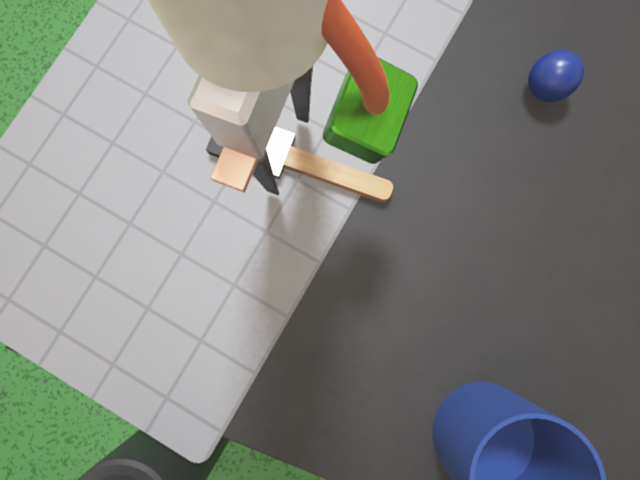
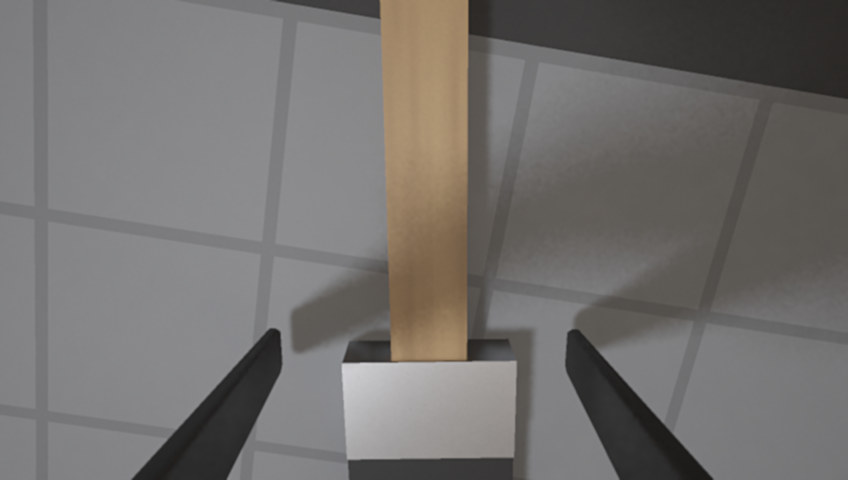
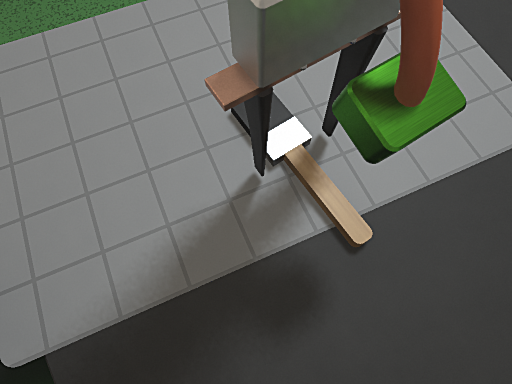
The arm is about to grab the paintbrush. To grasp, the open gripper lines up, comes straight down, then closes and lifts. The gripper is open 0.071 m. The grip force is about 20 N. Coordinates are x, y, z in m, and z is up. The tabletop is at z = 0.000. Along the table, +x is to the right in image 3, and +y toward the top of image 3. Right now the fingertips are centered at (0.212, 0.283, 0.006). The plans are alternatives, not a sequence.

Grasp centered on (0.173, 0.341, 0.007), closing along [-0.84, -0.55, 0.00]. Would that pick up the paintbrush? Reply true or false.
true

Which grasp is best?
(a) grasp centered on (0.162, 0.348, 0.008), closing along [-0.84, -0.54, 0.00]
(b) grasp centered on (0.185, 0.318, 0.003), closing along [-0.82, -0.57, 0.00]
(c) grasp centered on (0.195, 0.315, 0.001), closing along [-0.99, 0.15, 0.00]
(b)

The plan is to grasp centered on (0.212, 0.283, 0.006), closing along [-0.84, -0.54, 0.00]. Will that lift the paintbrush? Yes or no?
Yes
